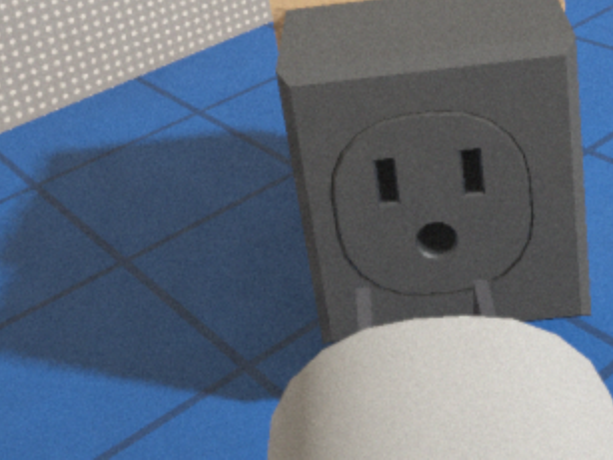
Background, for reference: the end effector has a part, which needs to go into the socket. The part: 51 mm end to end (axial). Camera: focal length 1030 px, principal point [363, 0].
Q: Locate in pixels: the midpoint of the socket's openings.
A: [432, 207]

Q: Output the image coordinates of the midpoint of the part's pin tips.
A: [423, 344]

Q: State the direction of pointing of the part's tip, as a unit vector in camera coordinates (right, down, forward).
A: [-0.04, -0.34, 0.94]

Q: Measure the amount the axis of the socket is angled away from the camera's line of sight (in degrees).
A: 33°

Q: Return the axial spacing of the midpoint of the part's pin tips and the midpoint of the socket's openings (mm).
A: 39 mm

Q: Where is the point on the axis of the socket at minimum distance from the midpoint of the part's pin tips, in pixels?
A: [455, 398]

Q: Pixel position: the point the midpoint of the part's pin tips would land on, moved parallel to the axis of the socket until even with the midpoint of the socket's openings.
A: [407, 163]

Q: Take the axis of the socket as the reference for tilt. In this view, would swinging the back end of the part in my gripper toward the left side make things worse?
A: No

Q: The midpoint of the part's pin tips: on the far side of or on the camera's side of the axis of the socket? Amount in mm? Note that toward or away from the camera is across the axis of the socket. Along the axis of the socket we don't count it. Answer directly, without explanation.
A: camera's side, 8 mm

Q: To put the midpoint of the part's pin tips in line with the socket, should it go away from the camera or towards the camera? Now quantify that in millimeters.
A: away, 8 mm

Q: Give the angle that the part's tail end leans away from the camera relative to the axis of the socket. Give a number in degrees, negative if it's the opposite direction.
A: -1

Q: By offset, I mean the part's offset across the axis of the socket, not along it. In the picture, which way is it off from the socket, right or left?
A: left

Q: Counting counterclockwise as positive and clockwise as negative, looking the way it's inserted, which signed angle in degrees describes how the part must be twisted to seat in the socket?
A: 5°

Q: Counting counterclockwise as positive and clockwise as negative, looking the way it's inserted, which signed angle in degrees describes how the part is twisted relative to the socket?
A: -5°

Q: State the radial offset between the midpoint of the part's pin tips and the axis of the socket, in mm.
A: 8 mm
